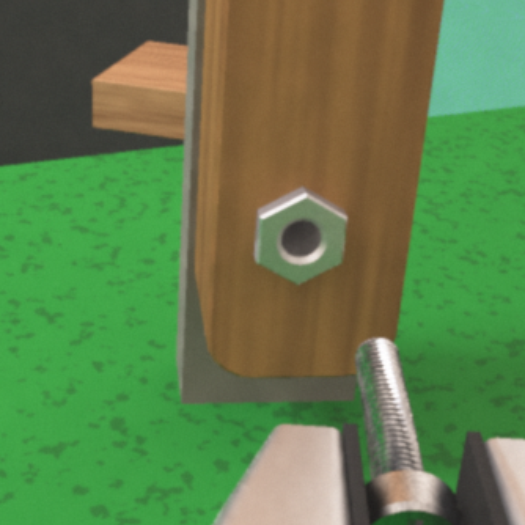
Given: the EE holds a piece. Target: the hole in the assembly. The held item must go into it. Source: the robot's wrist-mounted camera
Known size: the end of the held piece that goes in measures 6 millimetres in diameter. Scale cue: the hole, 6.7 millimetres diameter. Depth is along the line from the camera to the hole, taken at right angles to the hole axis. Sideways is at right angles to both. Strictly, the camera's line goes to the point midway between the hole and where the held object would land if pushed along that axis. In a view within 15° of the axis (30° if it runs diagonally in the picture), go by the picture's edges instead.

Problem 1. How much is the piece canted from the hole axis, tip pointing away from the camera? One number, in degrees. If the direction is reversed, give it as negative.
3

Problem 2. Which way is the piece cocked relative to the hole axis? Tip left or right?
right

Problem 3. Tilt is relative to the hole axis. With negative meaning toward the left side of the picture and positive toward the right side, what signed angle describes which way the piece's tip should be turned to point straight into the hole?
-8°

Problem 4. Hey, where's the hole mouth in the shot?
(302, 241)

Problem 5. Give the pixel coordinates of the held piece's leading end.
(377, 356)

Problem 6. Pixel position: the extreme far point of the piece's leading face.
(384, 373)

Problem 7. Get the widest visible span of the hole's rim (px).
41

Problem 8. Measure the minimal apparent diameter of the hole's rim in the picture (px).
36

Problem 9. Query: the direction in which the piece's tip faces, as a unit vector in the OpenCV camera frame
[0.02, -0.43, 0.90]

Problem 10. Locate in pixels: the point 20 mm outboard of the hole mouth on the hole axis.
(325, 300)

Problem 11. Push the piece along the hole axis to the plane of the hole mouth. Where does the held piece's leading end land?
(324, 237)

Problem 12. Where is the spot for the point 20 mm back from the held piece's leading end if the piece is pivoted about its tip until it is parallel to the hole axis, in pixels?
(418, 449)

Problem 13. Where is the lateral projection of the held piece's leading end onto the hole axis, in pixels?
(349, 361)
